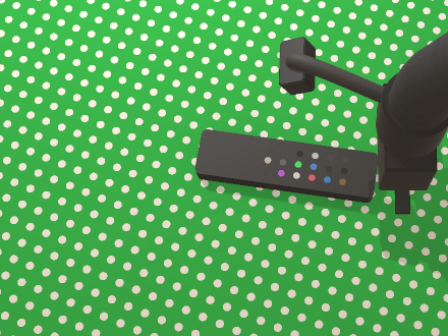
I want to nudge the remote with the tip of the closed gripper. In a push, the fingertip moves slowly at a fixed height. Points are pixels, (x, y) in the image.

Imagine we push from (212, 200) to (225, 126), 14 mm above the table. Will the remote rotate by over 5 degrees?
Yes
